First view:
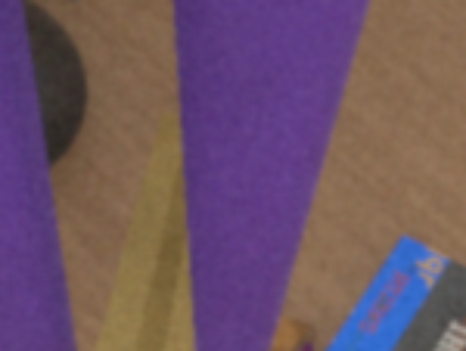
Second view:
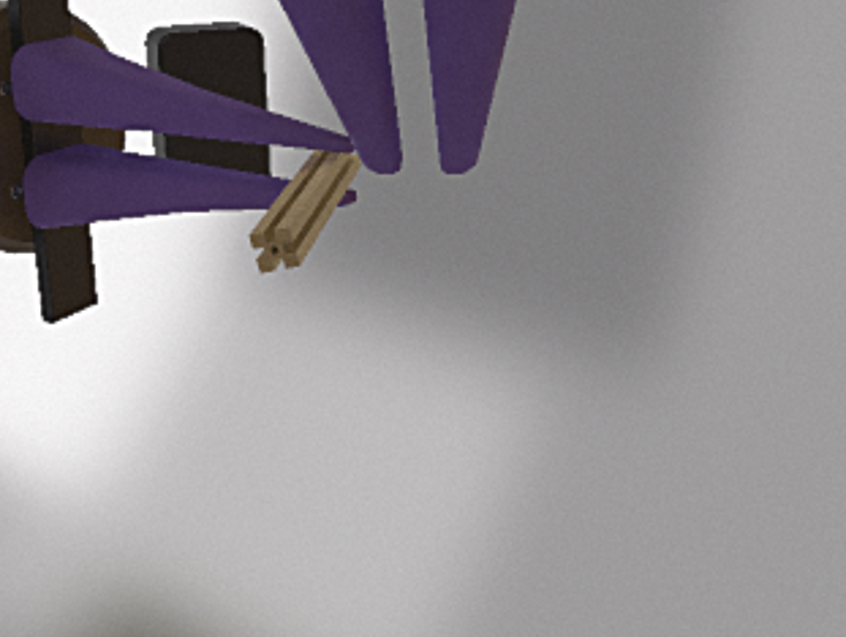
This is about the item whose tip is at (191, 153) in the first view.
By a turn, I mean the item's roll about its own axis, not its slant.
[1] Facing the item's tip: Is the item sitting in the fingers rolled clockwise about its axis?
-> No
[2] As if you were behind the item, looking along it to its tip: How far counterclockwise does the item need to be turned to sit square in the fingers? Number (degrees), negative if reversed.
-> 12
